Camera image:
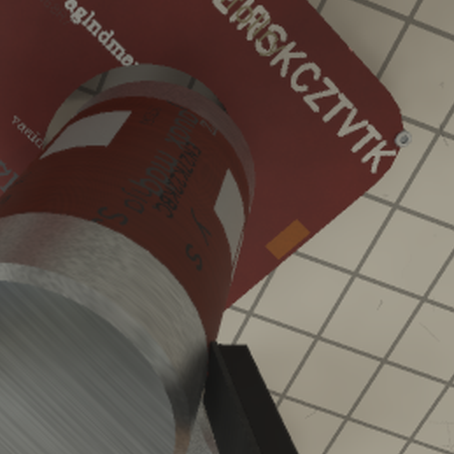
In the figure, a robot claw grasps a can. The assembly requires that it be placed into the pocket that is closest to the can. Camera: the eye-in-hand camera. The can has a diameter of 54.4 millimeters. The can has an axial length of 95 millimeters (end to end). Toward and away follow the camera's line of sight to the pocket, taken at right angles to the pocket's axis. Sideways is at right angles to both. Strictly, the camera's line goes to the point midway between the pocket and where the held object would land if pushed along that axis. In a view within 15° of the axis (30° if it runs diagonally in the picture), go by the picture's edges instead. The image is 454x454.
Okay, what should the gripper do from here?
Tilt the can's rear end 21° right, pivoting on its leading end. Move the can 2.6 mm left and 1.4 mm towards the camera. Then push it straight in.

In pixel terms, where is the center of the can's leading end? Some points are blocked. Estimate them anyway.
[153, 174]

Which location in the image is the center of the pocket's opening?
[138, 163]

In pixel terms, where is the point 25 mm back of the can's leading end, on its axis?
[130, 216]

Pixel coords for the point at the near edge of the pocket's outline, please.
[102, 72]

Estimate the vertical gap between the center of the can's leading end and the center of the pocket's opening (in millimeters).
10.1

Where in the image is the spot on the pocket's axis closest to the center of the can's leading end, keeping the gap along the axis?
[142, 173]

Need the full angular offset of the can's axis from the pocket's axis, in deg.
21
